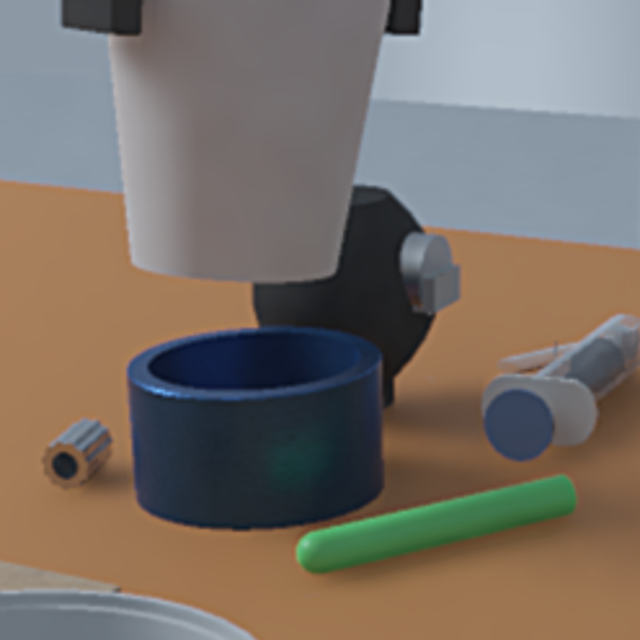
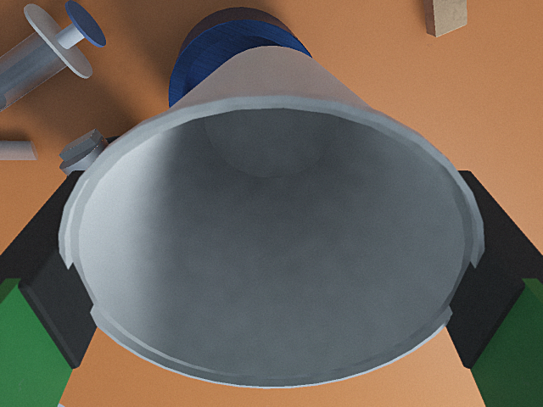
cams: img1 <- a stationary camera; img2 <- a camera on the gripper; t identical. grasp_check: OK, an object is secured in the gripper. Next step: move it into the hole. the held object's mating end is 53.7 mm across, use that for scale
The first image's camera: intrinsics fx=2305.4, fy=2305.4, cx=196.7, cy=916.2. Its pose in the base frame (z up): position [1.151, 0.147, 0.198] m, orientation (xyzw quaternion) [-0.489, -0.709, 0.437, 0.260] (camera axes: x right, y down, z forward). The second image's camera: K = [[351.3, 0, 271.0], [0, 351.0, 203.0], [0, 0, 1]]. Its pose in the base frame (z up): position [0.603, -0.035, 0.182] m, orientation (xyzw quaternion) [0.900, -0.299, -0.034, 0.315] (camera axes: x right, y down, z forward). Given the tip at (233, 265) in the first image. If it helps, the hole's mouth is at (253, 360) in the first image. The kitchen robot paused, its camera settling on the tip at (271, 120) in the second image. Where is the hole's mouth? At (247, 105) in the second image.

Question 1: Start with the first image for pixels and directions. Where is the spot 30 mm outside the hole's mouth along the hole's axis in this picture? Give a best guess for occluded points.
(248, 248)
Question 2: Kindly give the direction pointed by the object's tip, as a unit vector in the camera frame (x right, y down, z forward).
[-0.04, 0.91, 0.41]
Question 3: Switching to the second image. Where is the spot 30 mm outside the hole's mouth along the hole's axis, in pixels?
(253, 133)
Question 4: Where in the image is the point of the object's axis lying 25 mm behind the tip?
(271, 151)
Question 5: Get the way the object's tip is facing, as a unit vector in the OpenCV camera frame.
[0.00, -0.60, 0.80]
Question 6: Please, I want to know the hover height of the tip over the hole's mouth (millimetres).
27.6
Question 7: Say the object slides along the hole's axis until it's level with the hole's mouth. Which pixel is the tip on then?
(263, 95)
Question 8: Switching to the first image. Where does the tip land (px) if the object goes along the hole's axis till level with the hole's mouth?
(239, 368)
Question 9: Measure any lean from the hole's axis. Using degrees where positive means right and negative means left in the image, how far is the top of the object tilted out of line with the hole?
5.7°
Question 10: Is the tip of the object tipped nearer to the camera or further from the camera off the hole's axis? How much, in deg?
4.5° nearer
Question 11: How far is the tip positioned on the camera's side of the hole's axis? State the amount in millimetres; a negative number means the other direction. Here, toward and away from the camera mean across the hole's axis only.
7.4
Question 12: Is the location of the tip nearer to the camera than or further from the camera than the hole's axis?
Nearer
